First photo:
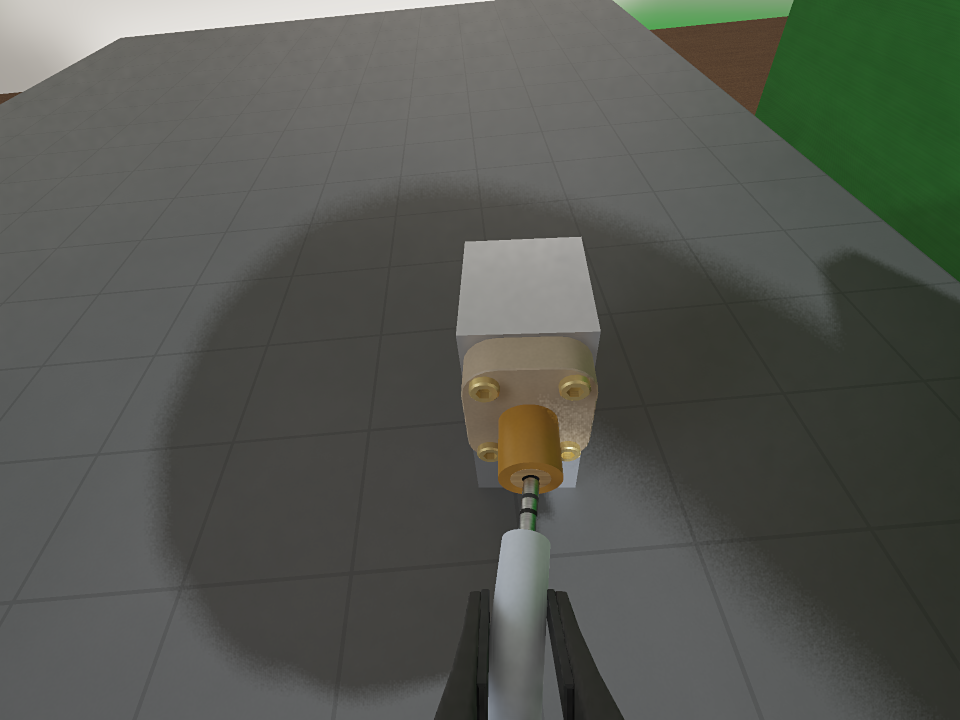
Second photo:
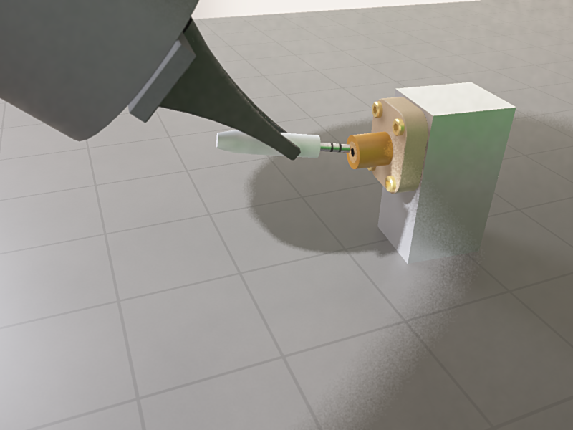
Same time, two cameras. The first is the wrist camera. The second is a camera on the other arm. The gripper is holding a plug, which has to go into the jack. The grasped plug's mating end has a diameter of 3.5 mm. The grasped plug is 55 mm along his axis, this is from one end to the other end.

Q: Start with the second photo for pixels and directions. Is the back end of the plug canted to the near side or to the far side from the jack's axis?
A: Far side
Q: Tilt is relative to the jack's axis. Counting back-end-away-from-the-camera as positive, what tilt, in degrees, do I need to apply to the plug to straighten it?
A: -3 degrees
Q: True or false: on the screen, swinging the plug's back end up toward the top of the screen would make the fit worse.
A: True
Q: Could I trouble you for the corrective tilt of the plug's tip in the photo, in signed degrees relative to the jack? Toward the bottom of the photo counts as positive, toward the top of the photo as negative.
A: -9°
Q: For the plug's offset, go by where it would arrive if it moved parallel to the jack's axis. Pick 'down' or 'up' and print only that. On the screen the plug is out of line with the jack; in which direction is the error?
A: up
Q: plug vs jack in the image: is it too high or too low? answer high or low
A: high
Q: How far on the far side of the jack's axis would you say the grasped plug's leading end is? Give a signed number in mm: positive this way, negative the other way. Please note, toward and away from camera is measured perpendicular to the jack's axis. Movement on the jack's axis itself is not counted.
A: -1
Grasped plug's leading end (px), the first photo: (531, 480)
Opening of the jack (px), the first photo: (530, 479)
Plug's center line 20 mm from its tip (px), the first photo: (523, 573)
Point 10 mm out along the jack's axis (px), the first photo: (532, 523)
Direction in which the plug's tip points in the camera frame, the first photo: [0.16, -0.64, 0.75]
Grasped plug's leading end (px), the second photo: (349, 148)
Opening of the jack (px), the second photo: (352, 152)
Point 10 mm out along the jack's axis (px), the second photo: (330, 154)
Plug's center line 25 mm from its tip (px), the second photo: (291, 145)
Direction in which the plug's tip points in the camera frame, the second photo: [0.98, 0.03, 0.21]
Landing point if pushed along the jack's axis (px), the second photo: (353, 148)
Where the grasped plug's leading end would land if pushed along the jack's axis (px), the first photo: (531, 474)
